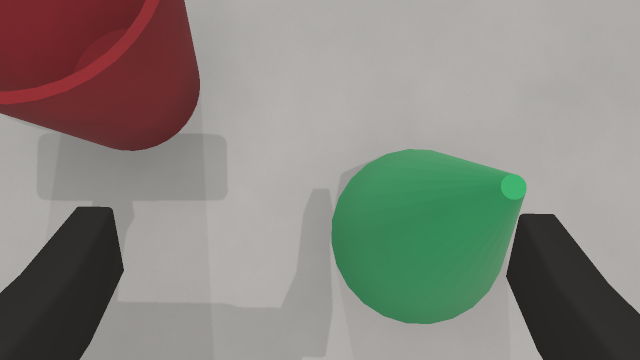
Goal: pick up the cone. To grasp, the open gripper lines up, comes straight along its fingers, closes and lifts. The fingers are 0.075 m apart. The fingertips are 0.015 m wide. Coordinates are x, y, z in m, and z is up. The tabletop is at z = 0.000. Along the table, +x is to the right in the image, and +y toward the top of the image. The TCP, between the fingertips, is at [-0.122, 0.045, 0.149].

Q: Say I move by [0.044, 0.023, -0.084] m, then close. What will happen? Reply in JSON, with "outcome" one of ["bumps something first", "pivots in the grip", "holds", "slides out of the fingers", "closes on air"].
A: {"outcome": "holds"}

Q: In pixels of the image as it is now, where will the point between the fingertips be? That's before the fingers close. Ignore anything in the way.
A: [445, 192]

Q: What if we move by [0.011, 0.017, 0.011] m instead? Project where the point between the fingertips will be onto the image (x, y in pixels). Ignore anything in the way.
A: [380, 143]

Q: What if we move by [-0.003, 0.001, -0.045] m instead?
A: [305, 251]
